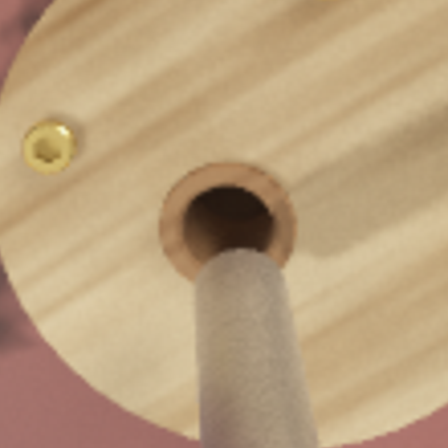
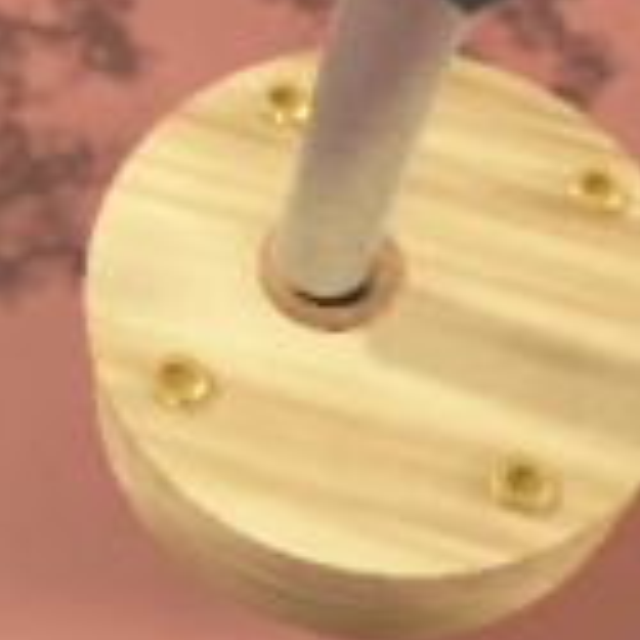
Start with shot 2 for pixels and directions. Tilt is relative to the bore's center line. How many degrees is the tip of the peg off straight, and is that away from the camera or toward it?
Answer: 4°, away from the camera
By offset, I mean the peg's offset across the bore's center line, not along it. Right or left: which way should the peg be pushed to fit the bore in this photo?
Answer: It should be pushed to the right.
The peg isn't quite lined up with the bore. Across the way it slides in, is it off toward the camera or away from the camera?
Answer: toward
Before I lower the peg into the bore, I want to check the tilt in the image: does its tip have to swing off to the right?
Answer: Yes
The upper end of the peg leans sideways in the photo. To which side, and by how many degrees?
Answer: Right, 5°
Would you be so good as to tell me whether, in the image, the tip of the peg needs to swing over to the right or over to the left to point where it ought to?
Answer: It needs to swing 5° over to the right.
